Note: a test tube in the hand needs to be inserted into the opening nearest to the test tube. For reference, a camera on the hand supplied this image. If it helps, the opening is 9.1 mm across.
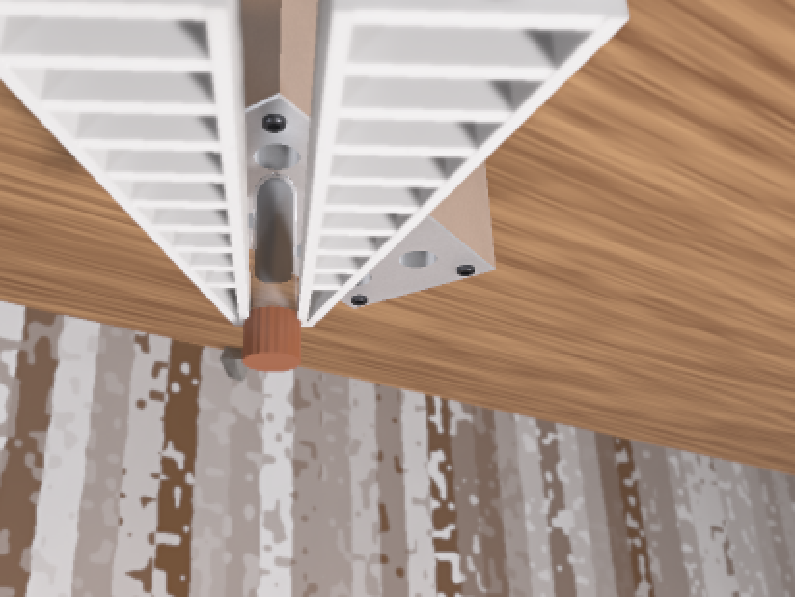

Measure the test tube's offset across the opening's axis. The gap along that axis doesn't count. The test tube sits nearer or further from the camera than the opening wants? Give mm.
Further, 4 mm.
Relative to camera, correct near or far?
Near
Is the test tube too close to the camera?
No.
